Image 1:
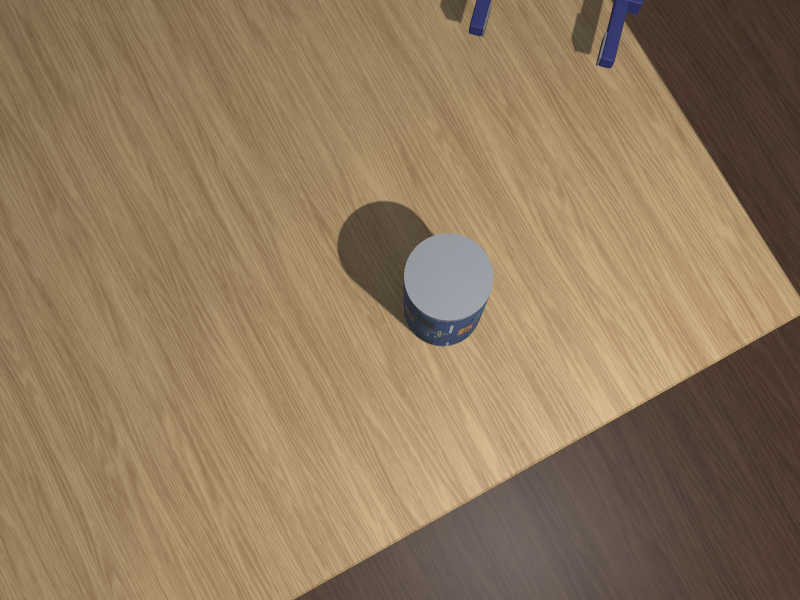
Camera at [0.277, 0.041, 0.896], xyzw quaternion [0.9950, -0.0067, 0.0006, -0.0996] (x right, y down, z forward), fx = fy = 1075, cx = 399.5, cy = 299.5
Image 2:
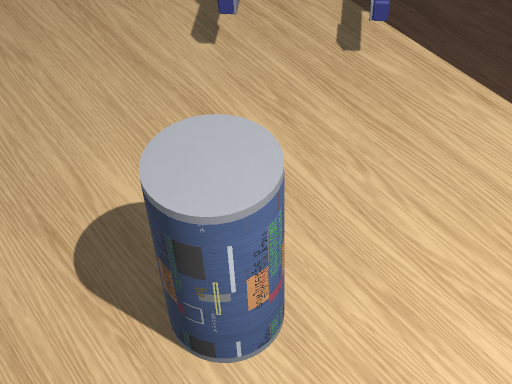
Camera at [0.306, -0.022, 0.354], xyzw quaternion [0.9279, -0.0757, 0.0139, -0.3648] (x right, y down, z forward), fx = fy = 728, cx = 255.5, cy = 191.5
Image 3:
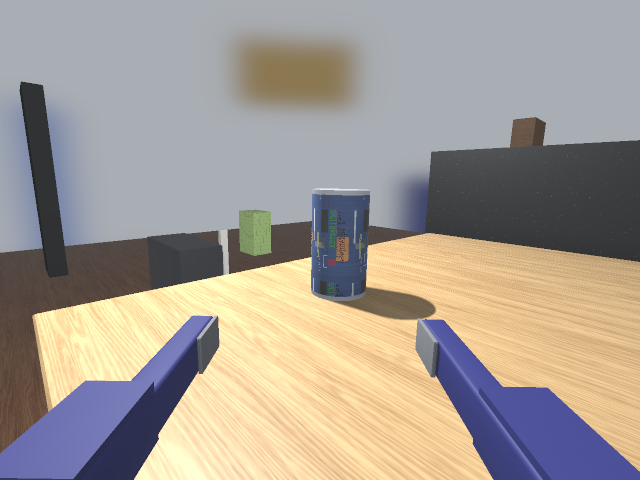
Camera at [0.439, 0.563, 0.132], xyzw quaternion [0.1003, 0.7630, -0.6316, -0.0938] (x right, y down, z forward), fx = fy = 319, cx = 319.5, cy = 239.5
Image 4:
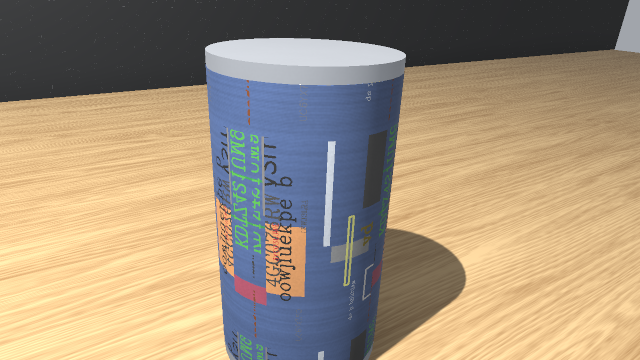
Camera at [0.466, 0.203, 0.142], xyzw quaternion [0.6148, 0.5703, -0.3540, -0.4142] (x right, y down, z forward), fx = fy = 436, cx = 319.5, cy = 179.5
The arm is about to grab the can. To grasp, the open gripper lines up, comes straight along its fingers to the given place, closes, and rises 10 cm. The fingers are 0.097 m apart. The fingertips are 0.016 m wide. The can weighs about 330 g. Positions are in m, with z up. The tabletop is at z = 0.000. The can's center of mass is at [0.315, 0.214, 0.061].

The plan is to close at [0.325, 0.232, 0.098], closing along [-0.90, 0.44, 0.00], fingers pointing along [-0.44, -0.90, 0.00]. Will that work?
No.
